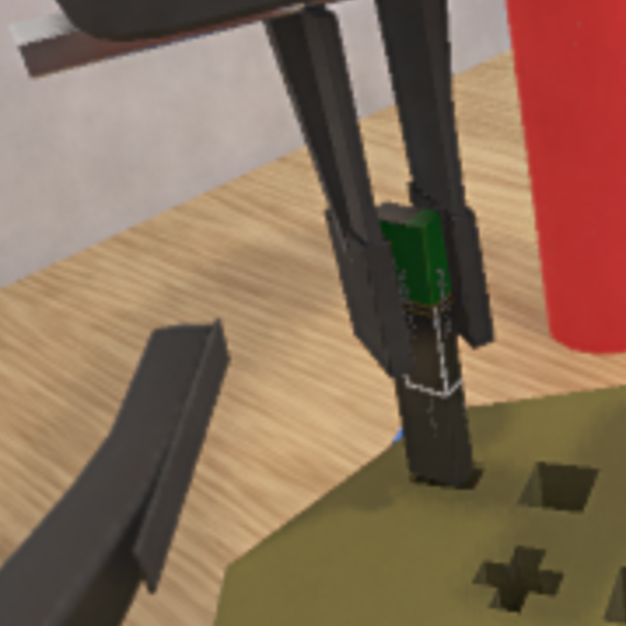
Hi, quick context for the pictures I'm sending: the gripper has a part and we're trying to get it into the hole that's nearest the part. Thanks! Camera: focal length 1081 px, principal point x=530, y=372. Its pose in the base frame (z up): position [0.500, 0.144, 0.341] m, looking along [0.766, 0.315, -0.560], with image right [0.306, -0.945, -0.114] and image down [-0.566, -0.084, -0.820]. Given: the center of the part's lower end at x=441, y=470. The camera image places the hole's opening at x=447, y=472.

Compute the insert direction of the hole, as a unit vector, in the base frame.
[0.00, 0.00, -1.00]

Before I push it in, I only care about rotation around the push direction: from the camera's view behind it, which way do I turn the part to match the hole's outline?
Counterclockwise

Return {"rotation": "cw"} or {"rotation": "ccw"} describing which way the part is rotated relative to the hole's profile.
{"rotation": "cw"}

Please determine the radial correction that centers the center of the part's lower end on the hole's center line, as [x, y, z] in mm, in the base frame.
[1.3, -0.6, 0.0]

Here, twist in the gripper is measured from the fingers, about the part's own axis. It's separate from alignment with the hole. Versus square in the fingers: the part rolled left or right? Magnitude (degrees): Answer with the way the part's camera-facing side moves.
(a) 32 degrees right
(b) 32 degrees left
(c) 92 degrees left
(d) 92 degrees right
a

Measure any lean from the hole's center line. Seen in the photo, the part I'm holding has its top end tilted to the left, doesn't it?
No

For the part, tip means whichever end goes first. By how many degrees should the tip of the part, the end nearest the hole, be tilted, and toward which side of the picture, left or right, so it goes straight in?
3° to the right

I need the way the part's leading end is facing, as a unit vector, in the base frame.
[0.00, 0.05, -1.00]

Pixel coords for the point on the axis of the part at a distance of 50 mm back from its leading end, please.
x=413, y=283

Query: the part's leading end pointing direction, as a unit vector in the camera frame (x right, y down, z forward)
[0.07, 0.82, 0.57]

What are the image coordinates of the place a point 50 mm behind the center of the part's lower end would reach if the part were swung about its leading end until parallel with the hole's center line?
x=402, y=283

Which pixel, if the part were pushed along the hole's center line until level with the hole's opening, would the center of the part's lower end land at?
x=442, y=476
